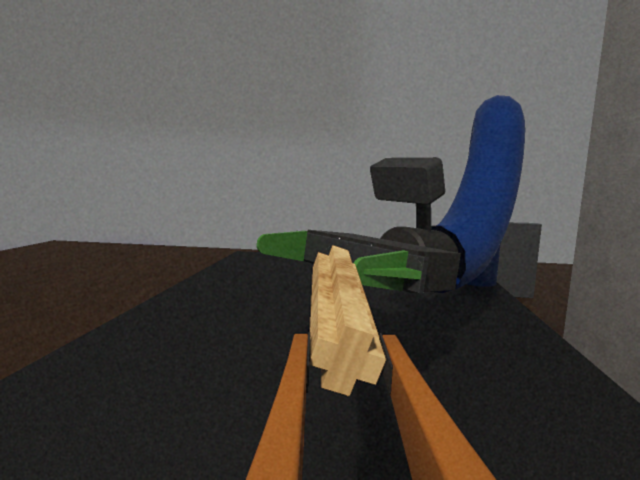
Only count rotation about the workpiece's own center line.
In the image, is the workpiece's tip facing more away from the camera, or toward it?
away
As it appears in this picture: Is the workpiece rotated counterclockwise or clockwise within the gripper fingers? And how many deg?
clockwise, 18°
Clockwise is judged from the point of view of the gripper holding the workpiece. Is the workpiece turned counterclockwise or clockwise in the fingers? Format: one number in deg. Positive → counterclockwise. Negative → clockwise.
-18
